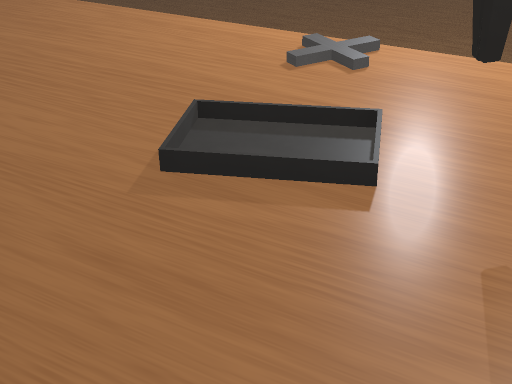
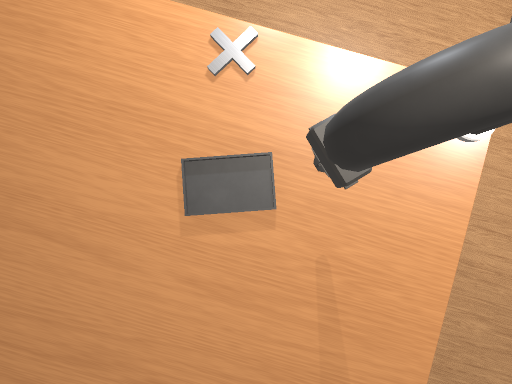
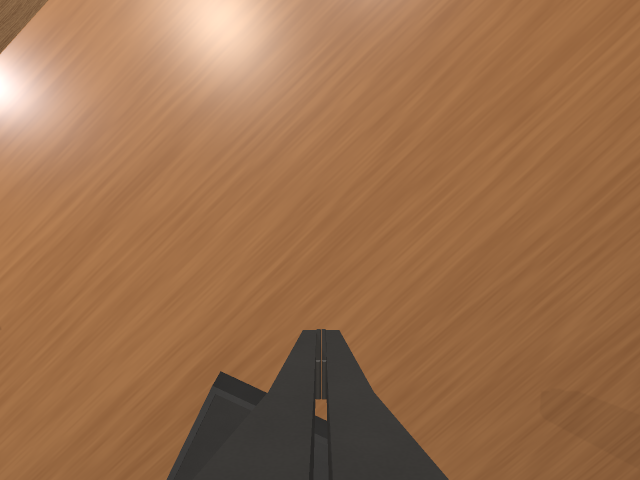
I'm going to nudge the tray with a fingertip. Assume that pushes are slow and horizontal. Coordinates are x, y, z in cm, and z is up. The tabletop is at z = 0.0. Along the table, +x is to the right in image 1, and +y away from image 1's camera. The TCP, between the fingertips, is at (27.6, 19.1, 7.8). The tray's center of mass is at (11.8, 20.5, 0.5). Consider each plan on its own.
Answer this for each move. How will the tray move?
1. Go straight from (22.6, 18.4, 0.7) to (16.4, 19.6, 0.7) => It slides along with almost no turn.
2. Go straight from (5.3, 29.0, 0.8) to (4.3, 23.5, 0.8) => It slides, and turns counterclockwise by about 20° (seen from above).
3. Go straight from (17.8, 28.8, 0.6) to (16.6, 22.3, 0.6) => It slides, and turns clockwise by about 15° (seen from above).
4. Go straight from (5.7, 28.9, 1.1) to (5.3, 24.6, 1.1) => It slides, and turns counterclockwise by about 15° (seen from above).
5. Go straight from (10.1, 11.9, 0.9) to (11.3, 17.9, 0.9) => It slides along with almost no turn.
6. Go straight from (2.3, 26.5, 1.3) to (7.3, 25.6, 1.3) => It slides, and turns clockwise by about 10° (seen from above).
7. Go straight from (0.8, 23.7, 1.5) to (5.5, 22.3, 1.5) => It slides along with almost no turn.
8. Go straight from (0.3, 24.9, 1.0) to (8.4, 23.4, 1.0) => It slides, and turns clockwise by about 5° (seen from above).
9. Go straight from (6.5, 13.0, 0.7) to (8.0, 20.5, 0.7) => It slides, and turns clockwise by about 25° (seen from above).
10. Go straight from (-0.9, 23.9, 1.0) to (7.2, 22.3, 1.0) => It slides along with almost no turn.
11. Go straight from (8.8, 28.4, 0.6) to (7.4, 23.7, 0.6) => It slides, and turns counterclockwise by about 20° (seen from above).
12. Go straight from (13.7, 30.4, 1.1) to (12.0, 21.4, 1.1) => It slides along with almost no turn.
